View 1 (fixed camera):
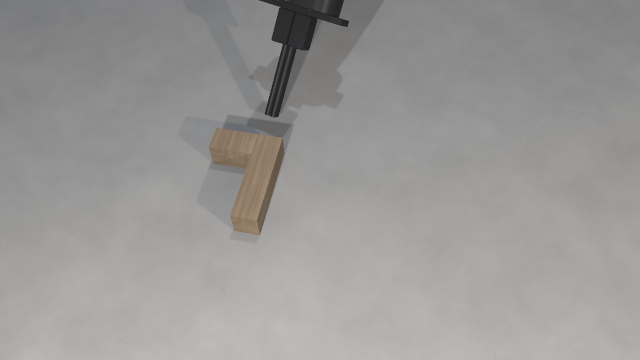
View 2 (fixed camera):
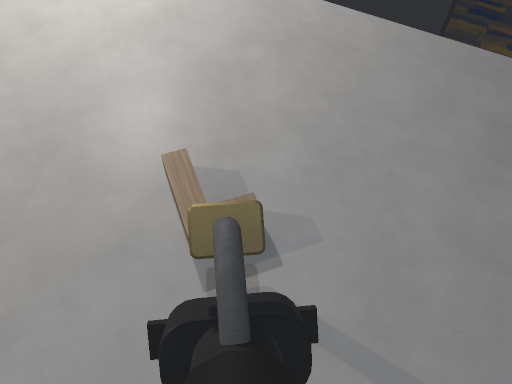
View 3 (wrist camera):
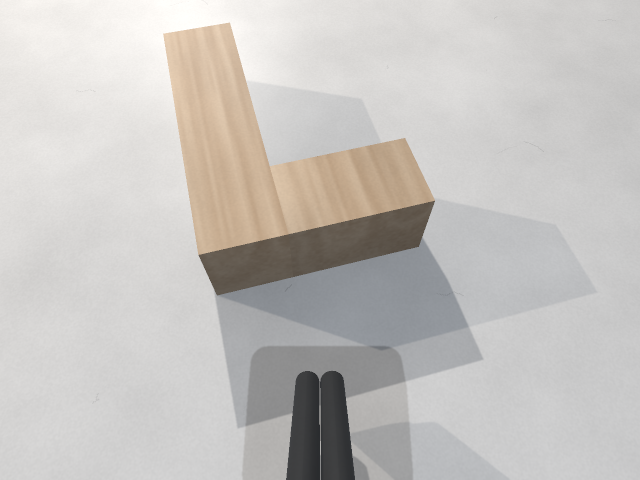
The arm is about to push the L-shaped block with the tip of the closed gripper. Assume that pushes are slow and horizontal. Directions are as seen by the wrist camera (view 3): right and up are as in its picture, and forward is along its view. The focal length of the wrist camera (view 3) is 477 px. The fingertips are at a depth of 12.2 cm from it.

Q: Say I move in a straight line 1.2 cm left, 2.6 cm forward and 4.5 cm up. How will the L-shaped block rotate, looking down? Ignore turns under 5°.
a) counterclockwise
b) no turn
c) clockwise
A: b

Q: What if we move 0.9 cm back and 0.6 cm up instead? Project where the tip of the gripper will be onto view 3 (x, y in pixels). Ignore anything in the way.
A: (319, 379)

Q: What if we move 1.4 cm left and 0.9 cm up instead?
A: (264, 358)
